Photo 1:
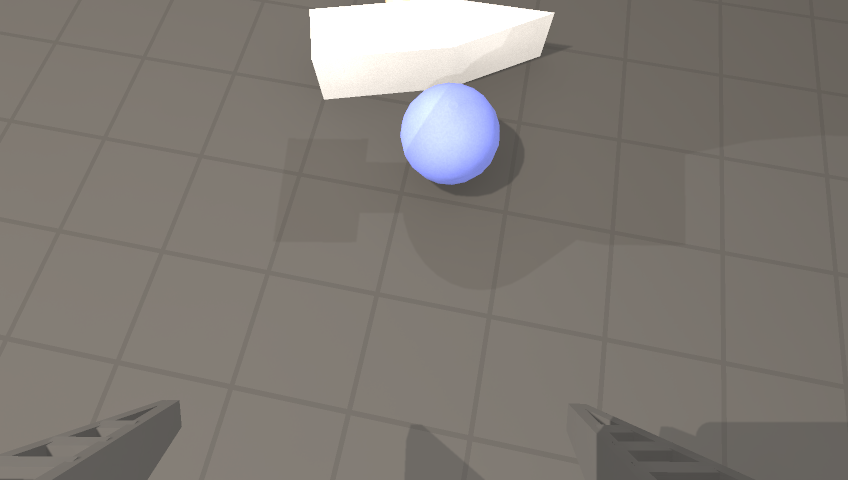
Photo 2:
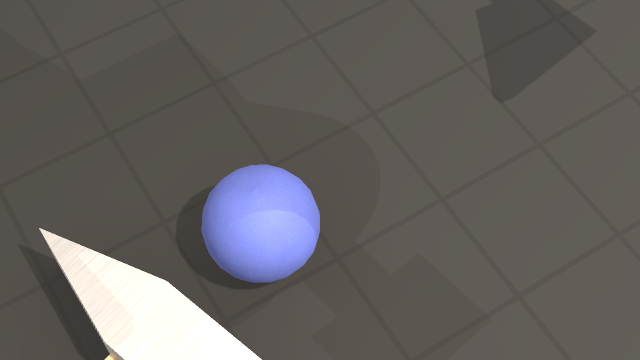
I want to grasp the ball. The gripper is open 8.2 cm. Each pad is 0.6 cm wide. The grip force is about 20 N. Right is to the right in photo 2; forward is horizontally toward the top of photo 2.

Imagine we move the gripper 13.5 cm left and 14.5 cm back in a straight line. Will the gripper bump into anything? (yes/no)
no
